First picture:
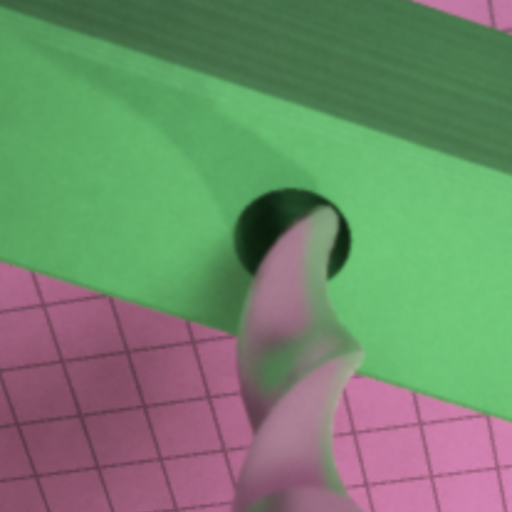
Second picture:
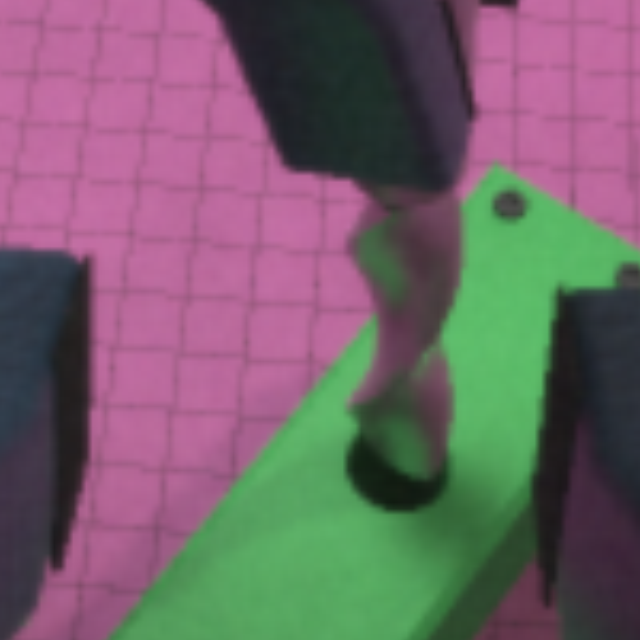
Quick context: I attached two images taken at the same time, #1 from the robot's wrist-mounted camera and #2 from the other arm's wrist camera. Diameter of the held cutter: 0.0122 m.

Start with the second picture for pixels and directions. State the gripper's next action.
Swing the held cutter's rear end 4 degrees right and 4 degrees closer to the camera, pivoting on its leading end. Move the held cutter 0.10 cm closer to the camera. Then guide it straight in.
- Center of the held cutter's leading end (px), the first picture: [299, 253]
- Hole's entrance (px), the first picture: [292, 240]
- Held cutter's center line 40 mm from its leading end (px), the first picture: [302, 463]
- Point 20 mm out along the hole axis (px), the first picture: [280, 347]
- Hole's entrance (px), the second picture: [398, 463]
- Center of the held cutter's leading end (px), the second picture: [398, 442]
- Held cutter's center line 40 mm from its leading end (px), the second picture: [404, 235]
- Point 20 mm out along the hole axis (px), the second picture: [412, 383]
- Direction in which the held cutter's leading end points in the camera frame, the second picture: [0.05, 0.61, 0.79]
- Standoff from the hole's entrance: 0.34 cm
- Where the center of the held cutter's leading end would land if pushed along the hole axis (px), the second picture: [396, 455]
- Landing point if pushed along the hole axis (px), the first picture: [301, 235]
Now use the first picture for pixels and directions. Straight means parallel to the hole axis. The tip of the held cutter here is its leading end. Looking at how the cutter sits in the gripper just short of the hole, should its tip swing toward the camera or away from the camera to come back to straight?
Its tip should swing 5° toward the camera.
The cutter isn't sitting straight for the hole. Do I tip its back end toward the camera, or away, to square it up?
Away
